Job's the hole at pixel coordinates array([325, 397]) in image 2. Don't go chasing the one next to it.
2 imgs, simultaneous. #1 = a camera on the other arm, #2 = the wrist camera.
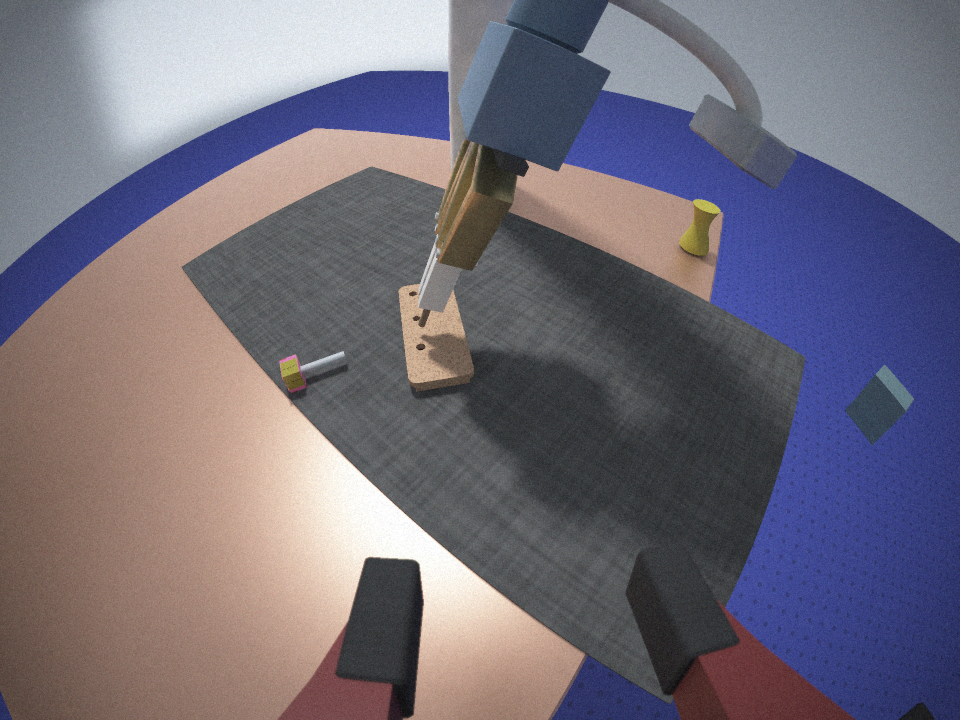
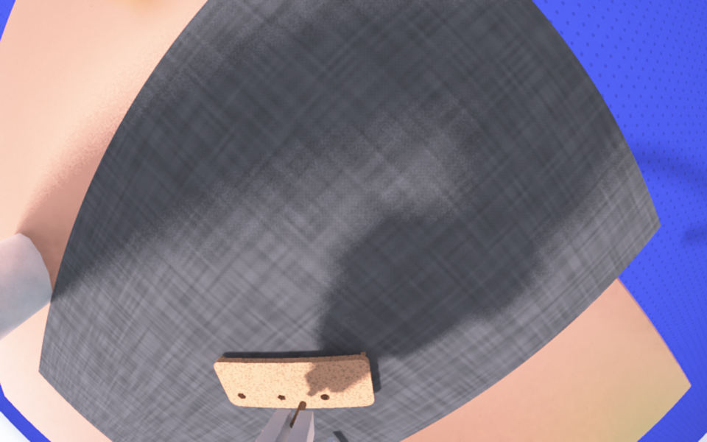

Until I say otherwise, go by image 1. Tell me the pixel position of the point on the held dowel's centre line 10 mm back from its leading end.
(425, 315)
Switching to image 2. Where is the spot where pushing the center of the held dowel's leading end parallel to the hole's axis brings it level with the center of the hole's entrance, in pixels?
(305, 394)
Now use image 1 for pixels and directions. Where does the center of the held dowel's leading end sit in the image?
(421, 325)
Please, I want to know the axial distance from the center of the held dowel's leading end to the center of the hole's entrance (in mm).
8.3
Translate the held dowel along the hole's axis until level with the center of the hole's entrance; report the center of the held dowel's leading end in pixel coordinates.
(422, 333)
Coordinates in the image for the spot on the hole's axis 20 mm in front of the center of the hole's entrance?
(417, 326)
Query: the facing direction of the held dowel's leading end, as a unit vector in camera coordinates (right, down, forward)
[-0.36, 0.65, 0.67]
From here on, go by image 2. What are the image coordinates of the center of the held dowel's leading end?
(303, 403)
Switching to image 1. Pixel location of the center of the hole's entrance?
(420, 346)
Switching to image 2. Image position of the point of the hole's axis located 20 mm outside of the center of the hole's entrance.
(321, 419)
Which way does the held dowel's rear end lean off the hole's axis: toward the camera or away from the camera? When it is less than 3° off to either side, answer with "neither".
Toward
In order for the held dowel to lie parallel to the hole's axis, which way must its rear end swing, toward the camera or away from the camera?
Away
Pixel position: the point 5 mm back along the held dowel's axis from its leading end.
(301, 407)
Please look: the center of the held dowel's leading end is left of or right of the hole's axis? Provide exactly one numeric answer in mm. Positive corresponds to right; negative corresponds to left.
-13.4
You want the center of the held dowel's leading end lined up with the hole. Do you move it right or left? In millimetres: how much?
13.4 mm right
